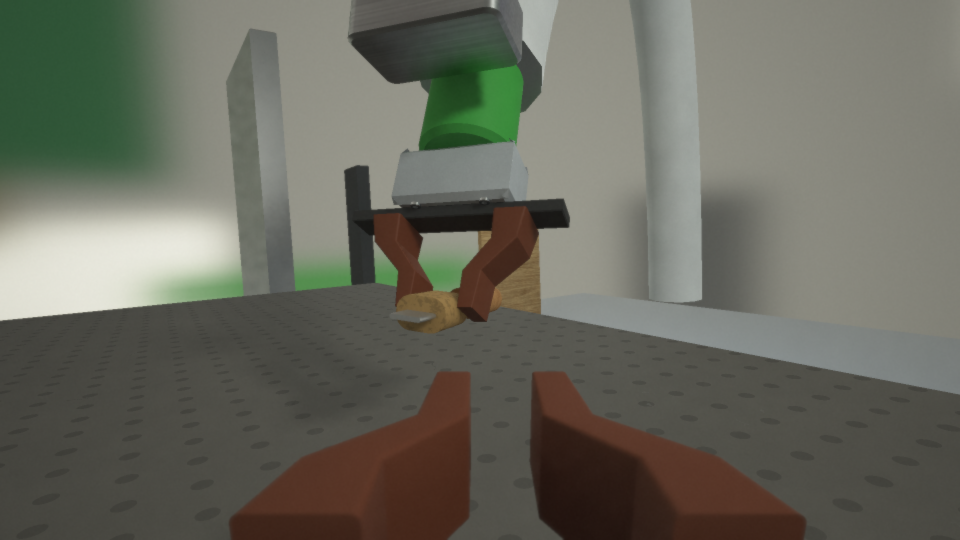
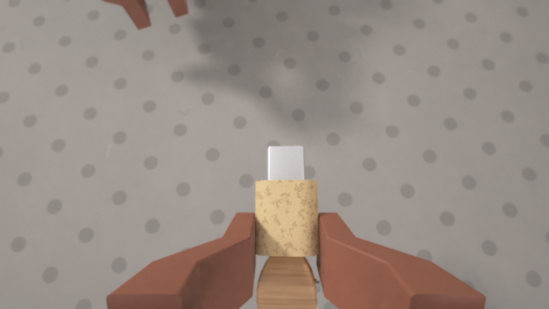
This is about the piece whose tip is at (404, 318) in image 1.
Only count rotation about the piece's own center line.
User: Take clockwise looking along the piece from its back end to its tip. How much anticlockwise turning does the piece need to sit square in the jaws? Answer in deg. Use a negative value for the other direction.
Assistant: -7
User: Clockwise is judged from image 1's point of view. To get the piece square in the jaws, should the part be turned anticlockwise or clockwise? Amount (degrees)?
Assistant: anticlockwise, 7°
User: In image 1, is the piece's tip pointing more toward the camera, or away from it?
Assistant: toward
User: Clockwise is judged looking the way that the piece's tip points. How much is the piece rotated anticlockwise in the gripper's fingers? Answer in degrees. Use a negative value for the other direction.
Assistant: 7
